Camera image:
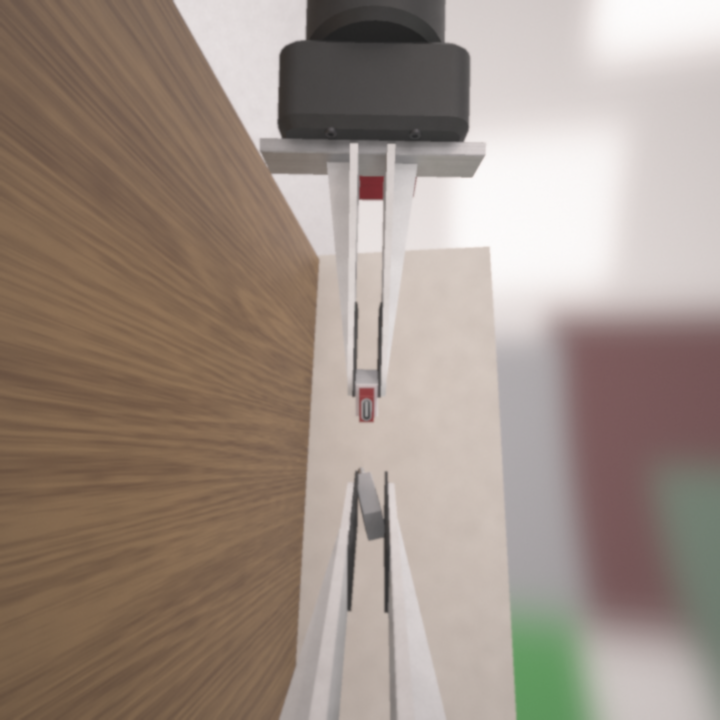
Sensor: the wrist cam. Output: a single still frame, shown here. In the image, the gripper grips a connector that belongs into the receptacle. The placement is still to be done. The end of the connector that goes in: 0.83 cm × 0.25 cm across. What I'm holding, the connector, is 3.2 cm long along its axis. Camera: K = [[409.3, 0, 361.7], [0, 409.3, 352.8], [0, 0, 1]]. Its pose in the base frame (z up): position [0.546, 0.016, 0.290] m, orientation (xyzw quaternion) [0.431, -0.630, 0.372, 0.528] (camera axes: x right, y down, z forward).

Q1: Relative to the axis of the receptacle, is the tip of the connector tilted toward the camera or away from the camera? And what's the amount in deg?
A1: 6.3° away

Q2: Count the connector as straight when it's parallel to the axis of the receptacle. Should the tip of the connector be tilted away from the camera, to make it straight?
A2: No

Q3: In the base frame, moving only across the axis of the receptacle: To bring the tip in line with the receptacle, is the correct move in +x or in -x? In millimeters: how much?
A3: 29 mm +x

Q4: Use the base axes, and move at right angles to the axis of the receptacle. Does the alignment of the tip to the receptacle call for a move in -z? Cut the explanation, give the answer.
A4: no

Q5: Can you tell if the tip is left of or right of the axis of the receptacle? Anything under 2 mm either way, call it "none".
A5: none

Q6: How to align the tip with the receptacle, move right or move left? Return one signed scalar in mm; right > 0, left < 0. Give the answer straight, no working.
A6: +2

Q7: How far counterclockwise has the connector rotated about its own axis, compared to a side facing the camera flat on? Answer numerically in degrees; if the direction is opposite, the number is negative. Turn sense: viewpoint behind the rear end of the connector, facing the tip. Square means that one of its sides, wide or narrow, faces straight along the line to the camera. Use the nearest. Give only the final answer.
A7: -3.9

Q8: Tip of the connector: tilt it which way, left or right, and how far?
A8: 8.4° to the right

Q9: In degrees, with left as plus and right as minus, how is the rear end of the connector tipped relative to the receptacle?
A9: -8.4°

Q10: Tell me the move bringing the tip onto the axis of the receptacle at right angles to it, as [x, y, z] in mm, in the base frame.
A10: [29.3, -0.5, 3.9]

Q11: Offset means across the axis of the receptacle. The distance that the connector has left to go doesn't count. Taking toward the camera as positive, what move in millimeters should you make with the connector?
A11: 30 mm

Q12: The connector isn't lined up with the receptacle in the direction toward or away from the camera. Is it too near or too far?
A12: Too far

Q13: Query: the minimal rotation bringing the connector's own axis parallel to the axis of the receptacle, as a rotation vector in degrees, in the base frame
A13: [-9, -1, 5]

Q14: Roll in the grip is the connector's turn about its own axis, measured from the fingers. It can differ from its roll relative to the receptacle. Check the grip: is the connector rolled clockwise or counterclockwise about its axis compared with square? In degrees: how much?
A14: 9.5° counterclockwise

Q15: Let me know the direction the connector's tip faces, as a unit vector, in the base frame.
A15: [-0.10, -0.95, -0.29]
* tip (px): [361, 475]
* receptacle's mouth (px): [366, 409]
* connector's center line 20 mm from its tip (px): [369, 504]
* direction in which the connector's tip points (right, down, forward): [-0.14, -0.24, 0.96]
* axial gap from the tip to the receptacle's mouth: 2 mm
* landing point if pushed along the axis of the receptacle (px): [362, 472]
